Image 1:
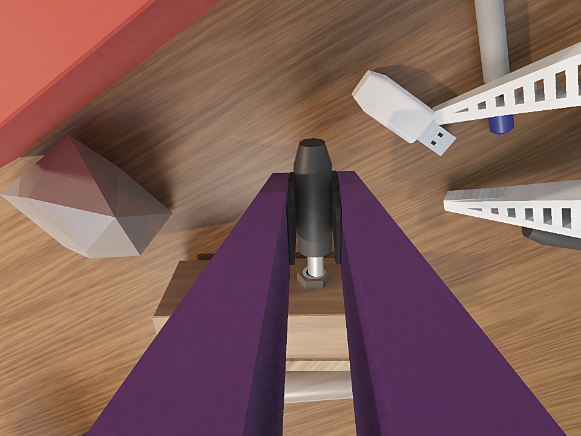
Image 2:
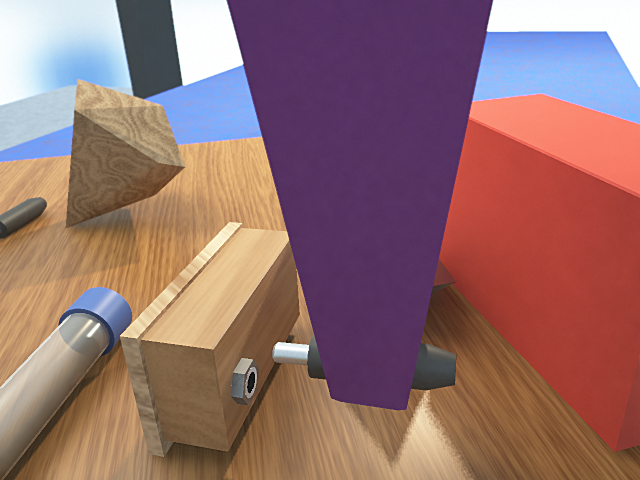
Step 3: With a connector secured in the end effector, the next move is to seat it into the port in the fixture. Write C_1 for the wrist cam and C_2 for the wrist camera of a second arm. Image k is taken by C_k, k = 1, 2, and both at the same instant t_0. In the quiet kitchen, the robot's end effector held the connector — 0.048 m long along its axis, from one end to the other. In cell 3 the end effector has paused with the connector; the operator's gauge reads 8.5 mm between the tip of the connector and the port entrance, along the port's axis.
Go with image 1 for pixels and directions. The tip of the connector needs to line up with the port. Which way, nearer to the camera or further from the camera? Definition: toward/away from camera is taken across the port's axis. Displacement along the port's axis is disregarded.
further
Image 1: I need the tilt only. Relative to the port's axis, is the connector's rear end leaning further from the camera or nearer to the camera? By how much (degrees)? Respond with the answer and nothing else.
nearer, 2.0 degrees
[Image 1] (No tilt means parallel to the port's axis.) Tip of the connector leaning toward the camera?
No
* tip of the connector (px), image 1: (315, 273)
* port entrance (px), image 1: (314, 272)
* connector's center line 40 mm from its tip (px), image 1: (312, 168)
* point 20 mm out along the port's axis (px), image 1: (312, 227)
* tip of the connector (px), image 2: (274, 351)
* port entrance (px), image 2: (251, 382)
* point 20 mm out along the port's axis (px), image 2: (317, 392)
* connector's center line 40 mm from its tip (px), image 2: (422, 366)
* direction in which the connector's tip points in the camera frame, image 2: [-0.96, -0.04, 0.26]
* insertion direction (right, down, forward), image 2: [-0.97, -0.07, 0.25]
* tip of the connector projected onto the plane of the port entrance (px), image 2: (245, 348)
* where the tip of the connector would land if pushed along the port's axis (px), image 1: (316, 292)
